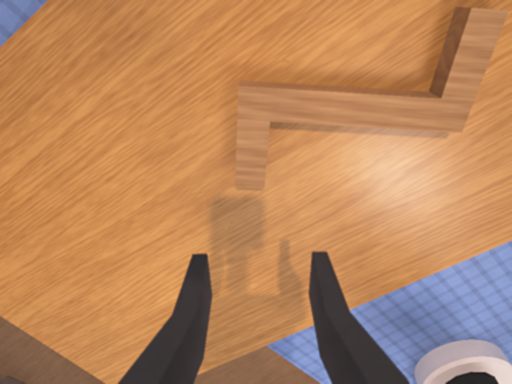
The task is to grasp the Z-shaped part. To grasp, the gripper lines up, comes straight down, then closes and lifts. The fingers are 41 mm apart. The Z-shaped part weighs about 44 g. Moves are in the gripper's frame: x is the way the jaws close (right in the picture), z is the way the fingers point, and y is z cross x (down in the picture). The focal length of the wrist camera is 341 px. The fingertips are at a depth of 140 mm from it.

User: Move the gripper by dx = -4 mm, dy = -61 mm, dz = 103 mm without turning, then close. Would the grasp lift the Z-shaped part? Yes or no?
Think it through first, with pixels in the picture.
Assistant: Open fingertips: (214, 71) and (284, 70)
Their height above the table: 7 mm
Way in: a finger hits the Z-shaped part at (296, 89).
Answer: No
